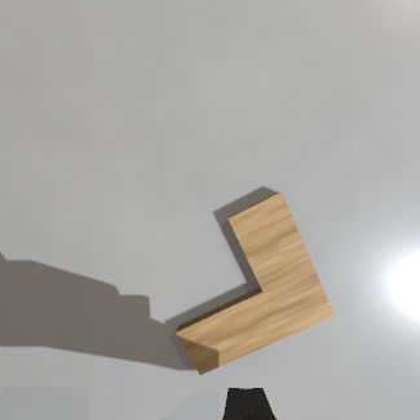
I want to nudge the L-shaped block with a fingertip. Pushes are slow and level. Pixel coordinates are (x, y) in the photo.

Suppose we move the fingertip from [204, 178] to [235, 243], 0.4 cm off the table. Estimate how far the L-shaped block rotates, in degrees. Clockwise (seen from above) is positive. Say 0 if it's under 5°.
0
